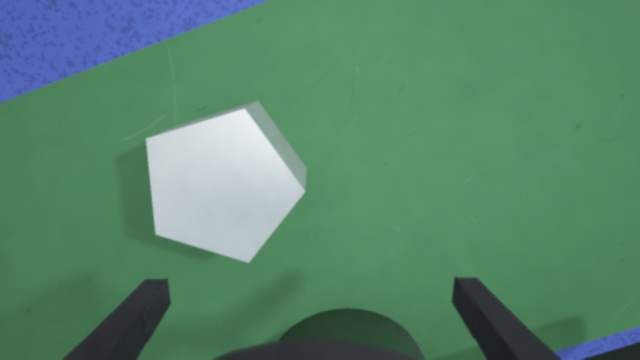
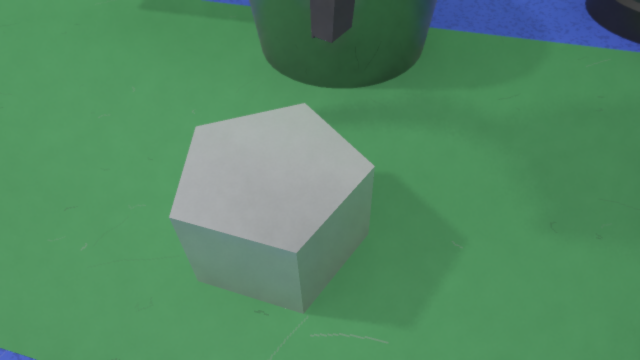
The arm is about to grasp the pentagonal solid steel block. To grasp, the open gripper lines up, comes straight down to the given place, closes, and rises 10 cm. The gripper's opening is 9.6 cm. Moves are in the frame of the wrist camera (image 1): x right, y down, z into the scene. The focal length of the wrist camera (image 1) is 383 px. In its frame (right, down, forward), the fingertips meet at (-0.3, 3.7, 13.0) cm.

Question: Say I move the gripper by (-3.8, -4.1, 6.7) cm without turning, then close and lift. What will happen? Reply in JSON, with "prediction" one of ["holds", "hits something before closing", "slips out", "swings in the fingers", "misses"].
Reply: {"prediction": "holds"}

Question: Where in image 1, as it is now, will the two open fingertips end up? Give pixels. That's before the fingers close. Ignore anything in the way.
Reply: (146, 173) and (334, 173)
